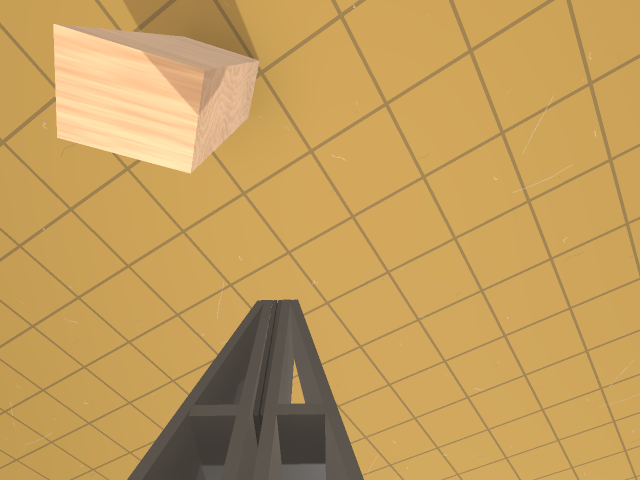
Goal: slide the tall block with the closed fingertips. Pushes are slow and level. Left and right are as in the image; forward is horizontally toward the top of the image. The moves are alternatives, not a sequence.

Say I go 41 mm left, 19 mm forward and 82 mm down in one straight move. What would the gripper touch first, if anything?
The tall block

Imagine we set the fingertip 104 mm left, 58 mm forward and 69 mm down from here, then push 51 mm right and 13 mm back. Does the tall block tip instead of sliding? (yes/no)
yes

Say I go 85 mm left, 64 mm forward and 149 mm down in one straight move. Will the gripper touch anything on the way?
Yes.
